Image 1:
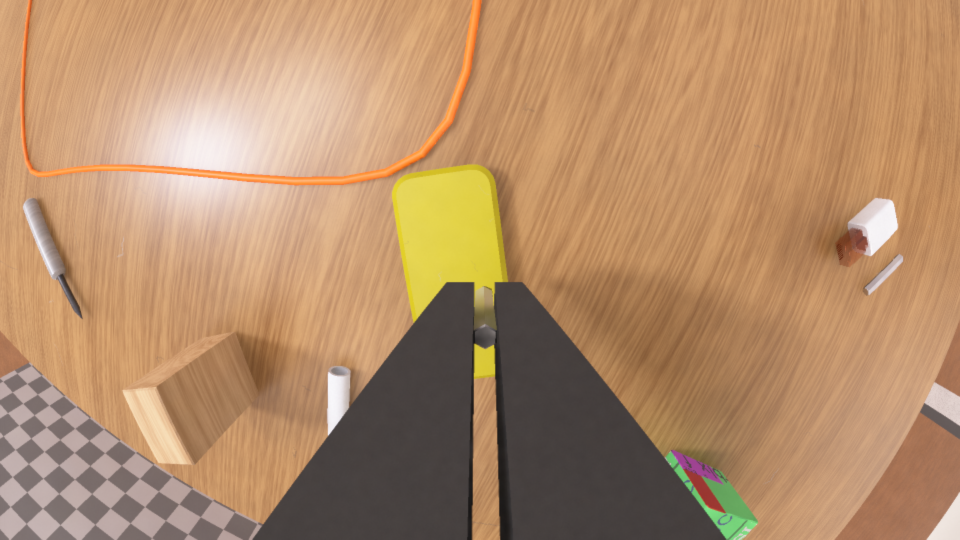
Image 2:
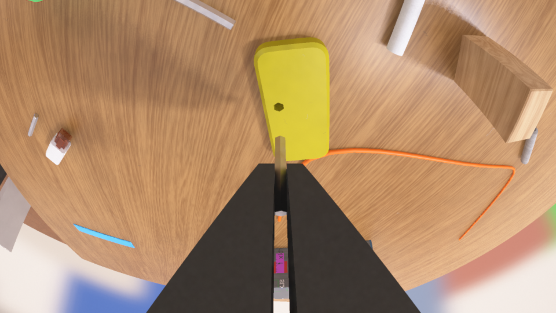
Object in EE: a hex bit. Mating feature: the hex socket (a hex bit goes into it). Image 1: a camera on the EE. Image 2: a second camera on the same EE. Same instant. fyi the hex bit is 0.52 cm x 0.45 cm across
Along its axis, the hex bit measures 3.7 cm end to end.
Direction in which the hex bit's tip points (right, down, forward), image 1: [0.00, -0.16, 0.99]
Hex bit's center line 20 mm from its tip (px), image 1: (484, 314)
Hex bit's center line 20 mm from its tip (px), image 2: (280, 175)

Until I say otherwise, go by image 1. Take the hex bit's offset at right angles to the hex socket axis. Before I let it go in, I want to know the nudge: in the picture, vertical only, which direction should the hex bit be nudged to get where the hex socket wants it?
Down
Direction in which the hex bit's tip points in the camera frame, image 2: [0.00, -0.76, 0.64]
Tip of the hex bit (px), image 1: (483, 295)

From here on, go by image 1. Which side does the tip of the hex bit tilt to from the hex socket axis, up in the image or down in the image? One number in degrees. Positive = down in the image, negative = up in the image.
3

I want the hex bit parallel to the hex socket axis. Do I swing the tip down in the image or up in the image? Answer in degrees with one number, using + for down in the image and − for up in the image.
-3
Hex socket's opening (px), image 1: (485, 293)
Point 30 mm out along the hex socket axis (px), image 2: (278, 150)
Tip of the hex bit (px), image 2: (280, 139)
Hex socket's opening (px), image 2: (278, 107)
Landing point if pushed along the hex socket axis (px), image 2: (279, 114)

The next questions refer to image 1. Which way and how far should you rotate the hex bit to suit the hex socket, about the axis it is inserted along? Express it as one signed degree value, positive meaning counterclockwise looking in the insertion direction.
+8°

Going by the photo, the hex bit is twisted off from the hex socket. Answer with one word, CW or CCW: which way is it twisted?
CW
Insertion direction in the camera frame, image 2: [0.00, -0.73, 0.68]
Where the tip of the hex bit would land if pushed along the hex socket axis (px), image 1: (483, 279)

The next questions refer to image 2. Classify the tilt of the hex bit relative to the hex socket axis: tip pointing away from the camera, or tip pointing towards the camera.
Towards

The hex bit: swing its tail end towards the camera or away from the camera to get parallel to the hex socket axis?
Towards
